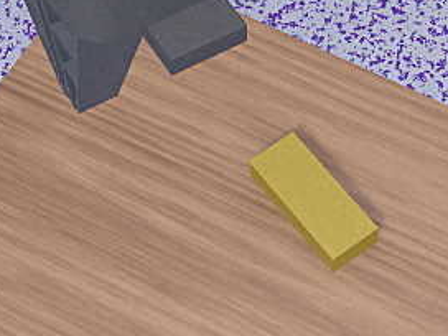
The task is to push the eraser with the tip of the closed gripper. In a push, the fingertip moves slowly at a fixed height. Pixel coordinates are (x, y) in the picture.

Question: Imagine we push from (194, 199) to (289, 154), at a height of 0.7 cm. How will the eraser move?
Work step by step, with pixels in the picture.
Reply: In the picture, it goes mostly right.
The center of mass is at (312, 201).
The push's line passes above the center of mass.
Pushing right, above the center of mass, turns it clockwise.
Answer: It slides, and turns clockwise by about 35° (seen from above).
